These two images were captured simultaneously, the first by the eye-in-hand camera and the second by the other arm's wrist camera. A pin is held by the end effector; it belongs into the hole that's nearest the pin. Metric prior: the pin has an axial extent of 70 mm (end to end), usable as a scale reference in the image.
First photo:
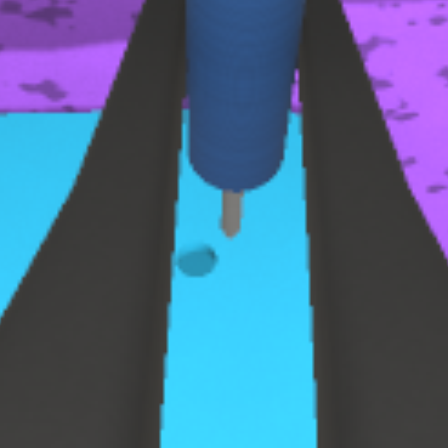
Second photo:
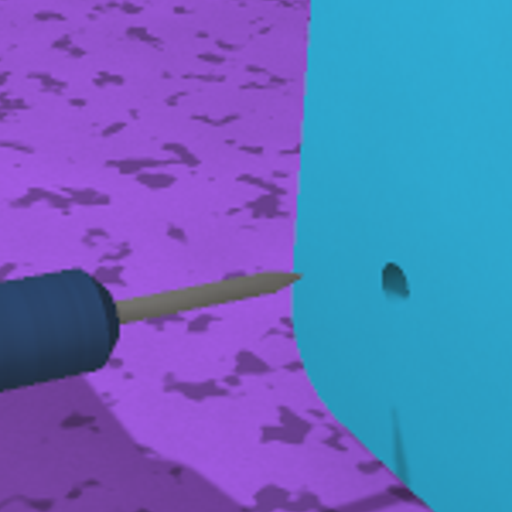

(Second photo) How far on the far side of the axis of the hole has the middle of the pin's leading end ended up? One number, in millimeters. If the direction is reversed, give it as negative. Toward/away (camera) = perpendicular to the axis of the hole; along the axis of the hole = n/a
2.9
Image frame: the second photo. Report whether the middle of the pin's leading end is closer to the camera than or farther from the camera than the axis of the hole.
Farther
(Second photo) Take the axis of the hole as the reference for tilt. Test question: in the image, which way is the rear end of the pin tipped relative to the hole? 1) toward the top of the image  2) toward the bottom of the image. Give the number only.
1
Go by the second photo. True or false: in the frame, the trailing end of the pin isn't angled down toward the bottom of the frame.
True
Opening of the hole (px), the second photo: [395, 286]
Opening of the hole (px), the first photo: [196, 259]
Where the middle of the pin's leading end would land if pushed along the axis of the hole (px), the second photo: [373, 258]
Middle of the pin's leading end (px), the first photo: [229, 237]
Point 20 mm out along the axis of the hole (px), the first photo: [191, 192]
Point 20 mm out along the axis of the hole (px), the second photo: [234, 327]
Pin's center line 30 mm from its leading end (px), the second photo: [33, 330]
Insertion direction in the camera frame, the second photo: [0.80, -0.24, 0.55]
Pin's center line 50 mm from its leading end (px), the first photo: [244, 17]
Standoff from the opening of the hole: 9.3 mm
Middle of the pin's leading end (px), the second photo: [302, 275]
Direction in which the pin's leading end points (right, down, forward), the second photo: [0.81, -0.21, 0.54]
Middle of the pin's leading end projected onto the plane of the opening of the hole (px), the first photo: [230, 266]
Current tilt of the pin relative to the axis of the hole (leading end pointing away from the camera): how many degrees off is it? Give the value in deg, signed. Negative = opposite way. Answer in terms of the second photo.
-0.6
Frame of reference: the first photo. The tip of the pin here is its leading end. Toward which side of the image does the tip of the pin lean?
Left
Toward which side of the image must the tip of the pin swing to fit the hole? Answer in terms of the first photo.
Right
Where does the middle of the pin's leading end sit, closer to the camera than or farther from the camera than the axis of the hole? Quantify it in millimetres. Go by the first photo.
Closer, 1.2 mm
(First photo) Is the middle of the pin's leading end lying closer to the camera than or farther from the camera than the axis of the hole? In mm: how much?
Closer, 1.2 mm
